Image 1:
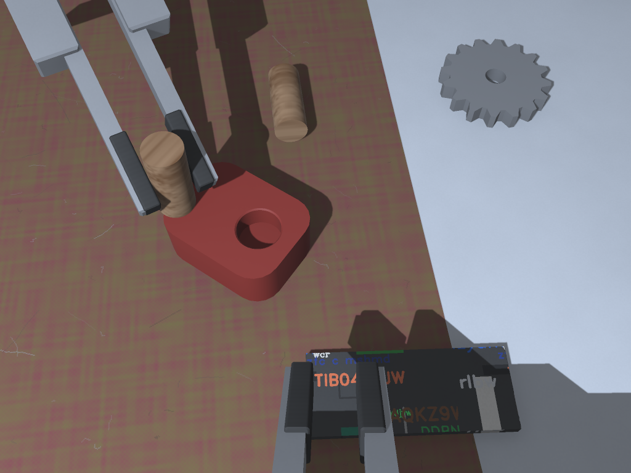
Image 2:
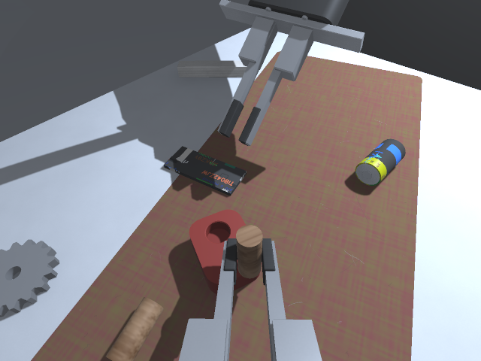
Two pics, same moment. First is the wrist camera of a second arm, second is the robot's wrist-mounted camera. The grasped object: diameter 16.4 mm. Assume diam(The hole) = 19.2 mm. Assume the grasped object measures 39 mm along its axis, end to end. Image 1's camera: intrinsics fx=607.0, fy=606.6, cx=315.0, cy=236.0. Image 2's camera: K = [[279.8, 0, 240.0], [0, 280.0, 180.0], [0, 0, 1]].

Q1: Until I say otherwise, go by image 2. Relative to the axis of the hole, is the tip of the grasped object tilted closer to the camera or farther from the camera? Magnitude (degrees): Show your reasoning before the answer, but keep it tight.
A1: Tip at (249, 267)
30 mm back along its center line: (249, 243)
If it were straight, that would be at (250, 247)
The difference has a component of 3.8 px farther from the camera
At about 1.43 px/mm, that's 3.8 / 1.43 = 2.7 mm
Its tail end leans asin(2.7 / 30) = 5° that way, so its tip points closer to the camera
Answer: 5° closer
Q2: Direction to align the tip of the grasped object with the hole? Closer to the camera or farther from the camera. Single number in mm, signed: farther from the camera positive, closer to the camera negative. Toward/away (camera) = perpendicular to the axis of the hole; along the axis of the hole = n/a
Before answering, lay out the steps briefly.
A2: Image 2: tip at (249, 267), hole at (217, 231)
Image 1: tip at (176, 201), hole at (258, 228)
Let g be the gap along the axis, d the offset away from image 2's camera, and s the offset to the right in image 2
s ≈ 21.9 mm
In image 2 it looks -28.0 mm out along the axis: 0.52 g + 0.85 d - 0.08 s = -28.0
In image 1 it looks 16.7 mm out along the axis: 0.53 g - 0.77 d - 0.36 s = 16.7
Solving: g = 0.8 mm, d = -31.4 mm
Answer: +31.4
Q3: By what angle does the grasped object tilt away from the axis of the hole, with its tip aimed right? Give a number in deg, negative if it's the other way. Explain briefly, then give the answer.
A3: Tip at (249, 267)
30 mm back along its center line: (249, 243)
If it were straight, that would be at (250, 247)
The difference has a component of 0.5 px left
At about 1.58 px/mm, that's 0.5 / 1.58 = 0.3 mm
Its tail end leans asin(0.3 / 30) = 1° that way, so its tip points right
Answer: +1
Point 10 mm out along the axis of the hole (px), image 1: (256, 215)
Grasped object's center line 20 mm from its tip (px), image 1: (169, 176)
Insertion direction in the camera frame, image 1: [0.00, 0.51, 0.86]
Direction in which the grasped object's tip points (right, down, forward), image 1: [-0.06, 0.45, 0.89]
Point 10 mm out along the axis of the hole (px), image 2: (216, 224)
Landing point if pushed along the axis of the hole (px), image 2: (249, 268)
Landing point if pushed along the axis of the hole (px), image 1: (177, 202)
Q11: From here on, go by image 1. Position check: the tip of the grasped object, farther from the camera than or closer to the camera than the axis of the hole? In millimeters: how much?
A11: 22.8 mm farther
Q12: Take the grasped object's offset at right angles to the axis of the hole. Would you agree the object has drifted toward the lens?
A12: No
